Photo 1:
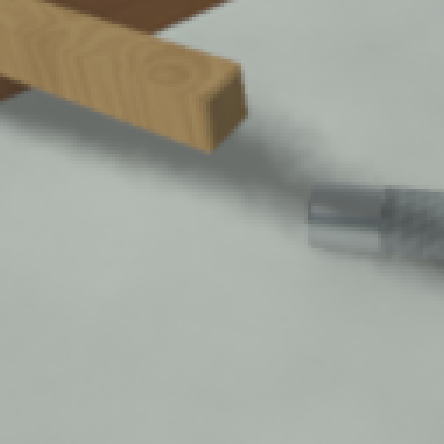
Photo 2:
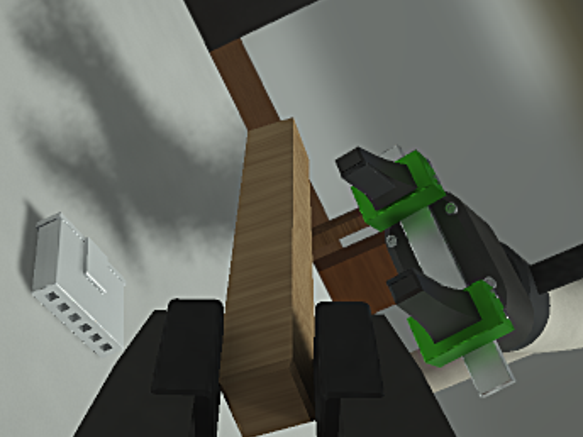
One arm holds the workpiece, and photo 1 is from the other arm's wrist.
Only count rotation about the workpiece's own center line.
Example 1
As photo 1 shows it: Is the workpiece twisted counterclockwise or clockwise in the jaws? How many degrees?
21° clockwise

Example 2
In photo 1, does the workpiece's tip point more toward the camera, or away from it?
toward

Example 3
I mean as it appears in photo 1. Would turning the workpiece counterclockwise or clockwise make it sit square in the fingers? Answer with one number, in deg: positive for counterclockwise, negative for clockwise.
21

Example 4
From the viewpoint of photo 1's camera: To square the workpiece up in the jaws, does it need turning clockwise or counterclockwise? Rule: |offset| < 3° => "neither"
counterclockwise
